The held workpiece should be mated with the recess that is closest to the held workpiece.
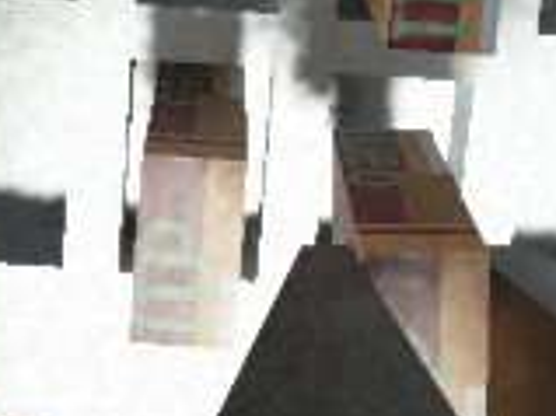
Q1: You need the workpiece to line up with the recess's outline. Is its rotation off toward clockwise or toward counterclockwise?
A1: It's off toward counterclockwise.
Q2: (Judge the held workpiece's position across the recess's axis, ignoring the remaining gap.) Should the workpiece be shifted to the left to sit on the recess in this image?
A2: No
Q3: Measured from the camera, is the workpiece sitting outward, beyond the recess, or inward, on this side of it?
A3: Inward
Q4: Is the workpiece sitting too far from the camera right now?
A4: No
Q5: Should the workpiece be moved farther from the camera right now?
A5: Yes
